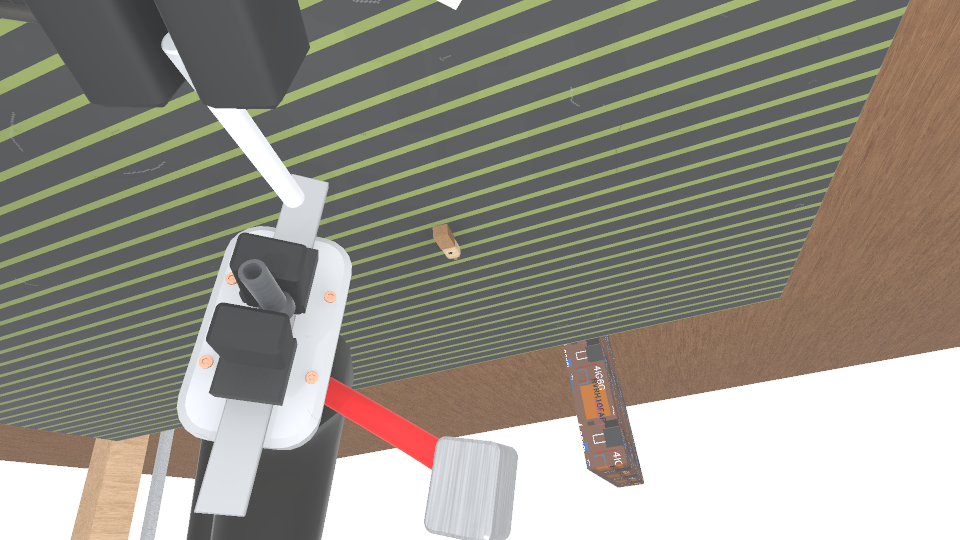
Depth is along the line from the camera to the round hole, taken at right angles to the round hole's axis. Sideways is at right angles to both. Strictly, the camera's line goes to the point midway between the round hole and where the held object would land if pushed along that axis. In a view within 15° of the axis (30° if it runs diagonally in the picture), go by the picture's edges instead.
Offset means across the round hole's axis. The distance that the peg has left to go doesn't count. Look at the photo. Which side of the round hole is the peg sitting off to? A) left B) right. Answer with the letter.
B
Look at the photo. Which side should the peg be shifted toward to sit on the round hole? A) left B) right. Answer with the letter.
A
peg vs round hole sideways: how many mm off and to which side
18.6 mm, right
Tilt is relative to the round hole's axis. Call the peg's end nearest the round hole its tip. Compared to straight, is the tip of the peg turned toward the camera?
No
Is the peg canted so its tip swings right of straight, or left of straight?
Right
